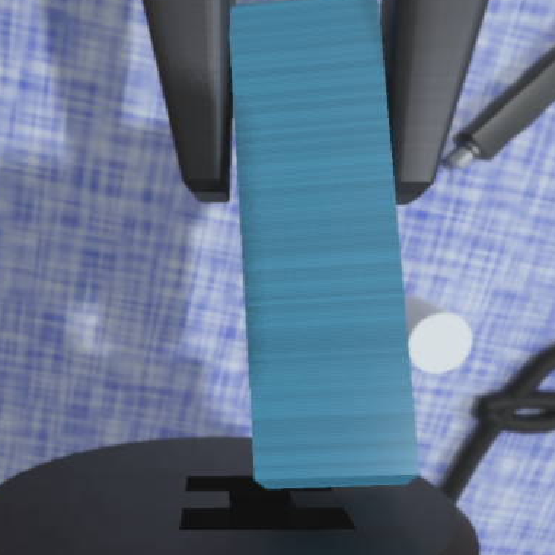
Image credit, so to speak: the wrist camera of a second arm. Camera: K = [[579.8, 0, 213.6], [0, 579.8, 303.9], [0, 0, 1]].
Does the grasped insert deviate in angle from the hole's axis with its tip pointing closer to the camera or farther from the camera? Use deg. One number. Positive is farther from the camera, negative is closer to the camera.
-7
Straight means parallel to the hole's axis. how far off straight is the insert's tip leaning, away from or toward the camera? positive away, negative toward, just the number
-7°
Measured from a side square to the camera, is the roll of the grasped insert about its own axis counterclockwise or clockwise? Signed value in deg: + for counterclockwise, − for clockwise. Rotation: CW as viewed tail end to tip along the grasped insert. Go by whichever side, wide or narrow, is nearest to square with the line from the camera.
5
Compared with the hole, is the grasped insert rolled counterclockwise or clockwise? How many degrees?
5° clockwise
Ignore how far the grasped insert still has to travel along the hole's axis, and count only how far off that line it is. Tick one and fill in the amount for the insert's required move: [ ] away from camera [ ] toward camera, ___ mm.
Toward camera, 2.1 mm
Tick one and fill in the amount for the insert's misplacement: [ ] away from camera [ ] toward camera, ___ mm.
Away from camera, 2.1 mm
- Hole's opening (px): (260, 499)
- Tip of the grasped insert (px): (328, 474)
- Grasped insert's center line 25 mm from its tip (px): (313, 262)
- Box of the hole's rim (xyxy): [180, 475, 351, 530]
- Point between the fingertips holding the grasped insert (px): (302, 199)
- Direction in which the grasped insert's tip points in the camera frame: [0.05, 0.99, -0.12]
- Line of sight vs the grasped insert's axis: 80°
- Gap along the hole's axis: 2.5 mm
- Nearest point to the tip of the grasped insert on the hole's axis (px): (260, 477)
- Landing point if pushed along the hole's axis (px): (328, 495)
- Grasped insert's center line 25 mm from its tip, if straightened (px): (328, 258)
